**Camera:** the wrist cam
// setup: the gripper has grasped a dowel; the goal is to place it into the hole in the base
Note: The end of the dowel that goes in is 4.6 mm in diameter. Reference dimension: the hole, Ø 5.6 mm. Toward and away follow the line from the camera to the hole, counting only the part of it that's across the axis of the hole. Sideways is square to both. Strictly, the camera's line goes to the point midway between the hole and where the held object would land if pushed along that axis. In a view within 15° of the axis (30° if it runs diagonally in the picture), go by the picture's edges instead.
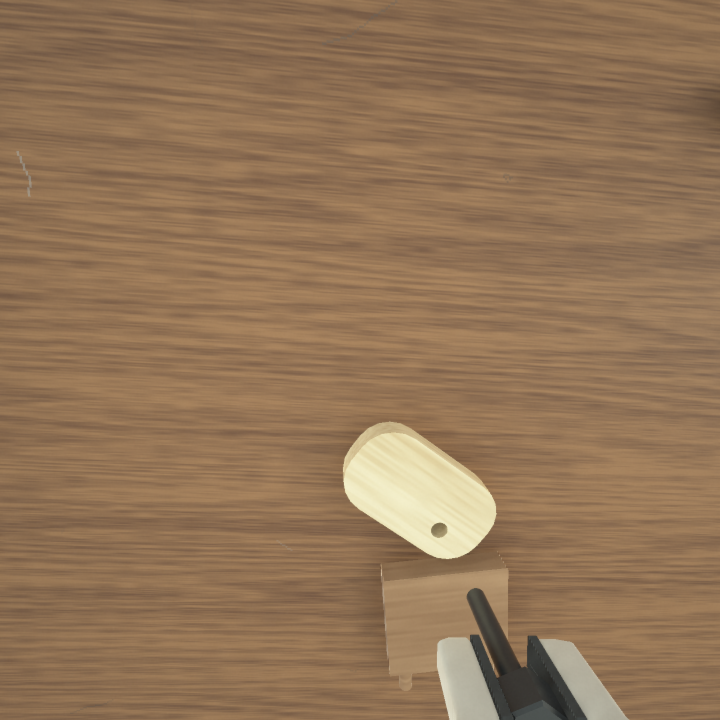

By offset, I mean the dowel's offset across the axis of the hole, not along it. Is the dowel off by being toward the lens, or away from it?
Toward the lens, 2.7 mm.
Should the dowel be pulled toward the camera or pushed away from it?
pushed
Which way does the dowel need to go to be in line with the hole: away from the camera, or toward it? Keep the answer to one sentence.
It needs to go away from the camera.
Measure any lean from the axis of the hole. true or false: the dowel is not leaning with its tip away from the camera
false
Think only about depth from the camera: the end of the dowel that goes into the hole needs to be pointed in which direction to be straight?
Toward the camera
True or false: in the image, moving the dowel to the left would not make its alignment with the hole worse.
True
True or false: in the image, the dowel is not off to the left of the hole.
True
